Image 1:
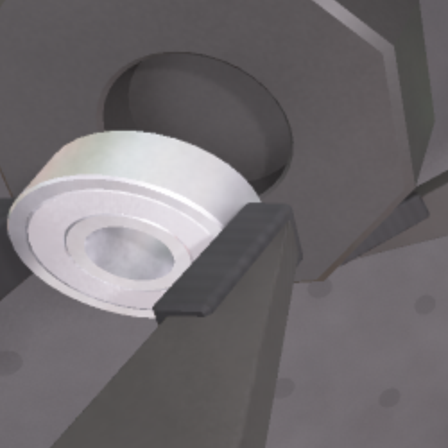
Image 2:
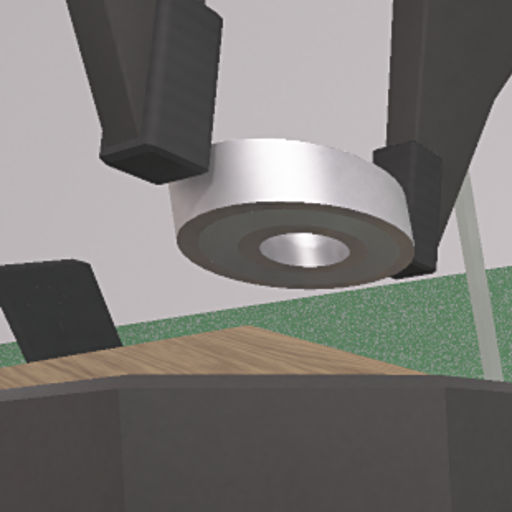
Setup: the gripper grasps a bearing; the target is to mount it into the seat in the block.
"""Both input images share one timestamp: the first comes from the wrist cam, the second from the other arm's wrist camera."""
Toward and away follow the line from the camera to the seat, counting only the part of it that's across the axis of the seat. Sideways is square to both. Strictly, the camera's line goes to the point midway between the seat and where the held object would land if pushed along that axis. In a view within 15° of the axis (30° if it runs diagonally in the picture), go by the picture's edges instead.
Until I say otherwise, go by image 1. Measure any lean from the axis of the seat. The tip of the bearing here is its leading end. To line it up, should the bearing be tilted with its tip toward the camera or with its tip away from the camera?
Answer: Tilt it 10.2° with its tip away from the camera.
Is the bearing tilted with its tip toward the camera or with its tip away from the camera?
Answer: It's tilted 10.2° with its tip toward the camera.
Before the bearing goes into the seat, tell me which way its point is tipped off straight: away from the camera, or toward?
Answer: Toward
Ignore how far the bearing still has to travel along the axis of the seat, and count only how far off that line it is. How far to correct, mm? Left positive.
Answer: 2.4 mm
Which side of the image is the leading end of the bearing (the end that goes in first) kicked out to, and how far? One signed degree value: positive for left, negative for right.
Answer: 6.7°
